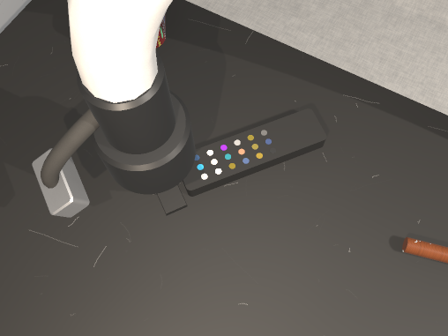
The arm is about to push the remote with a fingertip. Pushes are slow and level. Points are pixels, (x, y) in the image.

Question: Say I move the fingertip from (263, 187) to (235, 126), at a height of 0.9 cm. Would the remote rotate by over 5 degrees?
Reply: Yes.
